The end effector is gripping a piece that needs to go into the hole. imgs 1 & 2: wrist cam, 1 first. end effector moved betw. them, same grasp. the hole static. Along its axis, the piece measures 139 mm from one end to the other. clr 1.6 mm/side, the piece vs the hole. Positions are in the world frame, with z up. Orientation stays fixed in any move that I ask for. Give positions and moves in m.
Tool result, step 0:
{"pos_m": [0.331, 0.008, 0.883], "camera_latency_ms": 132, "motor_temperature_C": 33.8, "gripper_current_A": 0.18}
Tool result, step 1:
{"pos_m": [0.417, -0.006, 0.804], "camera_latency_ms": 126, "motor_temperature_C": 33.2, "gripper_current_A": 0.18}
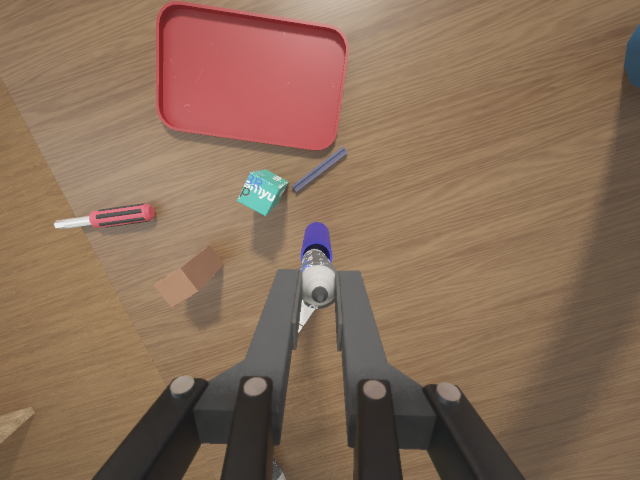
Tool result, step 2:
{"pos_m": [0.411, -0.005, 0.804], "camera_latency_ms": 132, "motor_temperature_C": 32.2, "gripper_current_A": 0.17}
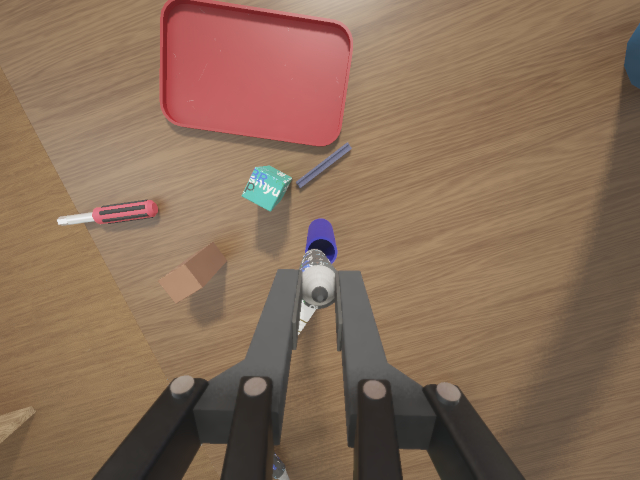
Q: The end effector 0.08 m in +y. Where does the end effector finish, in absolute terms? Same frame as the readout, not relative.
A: [0.411, 0.075, 0.804]
